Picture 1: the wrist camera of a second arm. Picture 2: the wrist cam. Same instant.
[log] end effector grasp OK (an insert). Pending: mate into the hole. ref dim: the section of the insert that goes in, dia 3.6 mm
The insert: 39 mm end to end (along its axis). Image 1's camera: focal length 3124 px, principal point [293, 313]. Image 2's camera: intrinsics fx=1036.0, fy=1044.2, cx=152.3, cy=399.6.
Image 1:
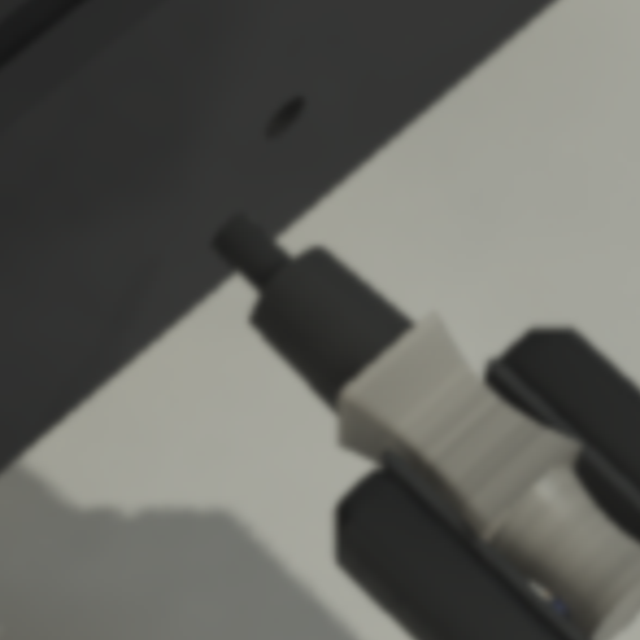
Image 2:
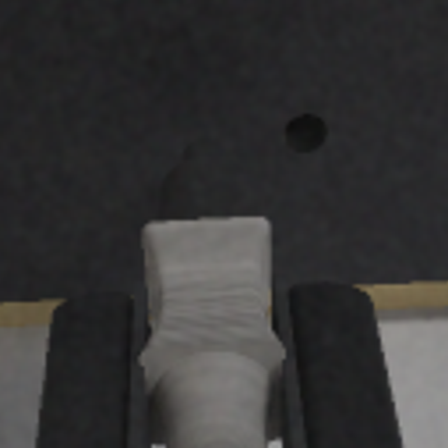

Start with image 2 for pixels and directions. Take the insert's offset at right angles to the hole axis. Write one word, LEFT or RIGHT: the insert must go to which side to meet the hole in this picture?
RIGHT
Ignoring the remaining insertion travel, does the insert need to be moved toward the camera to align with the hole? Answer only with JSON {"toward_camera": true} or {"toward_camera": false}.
{"toward_camera": false}
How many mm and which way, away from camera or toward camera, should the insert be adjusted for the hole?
1.7 mm away from the camera.
